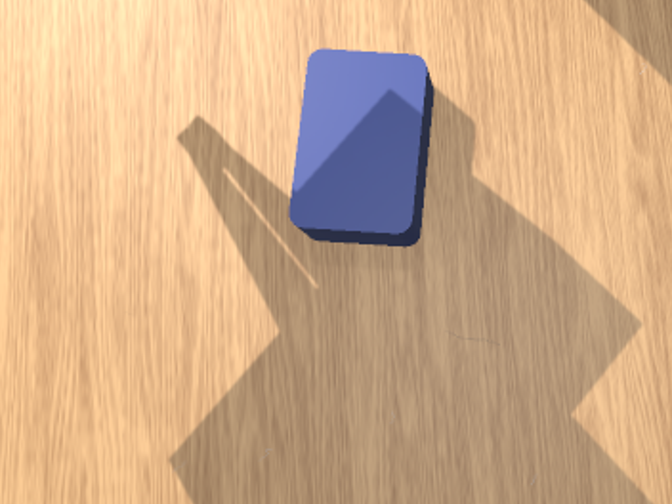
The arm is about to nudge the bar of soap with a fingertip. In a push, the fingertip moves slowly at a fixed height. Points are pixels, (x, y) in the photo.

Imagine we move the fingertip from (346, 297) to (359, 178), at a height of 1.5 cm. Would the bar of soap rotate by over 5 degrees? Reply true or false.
false
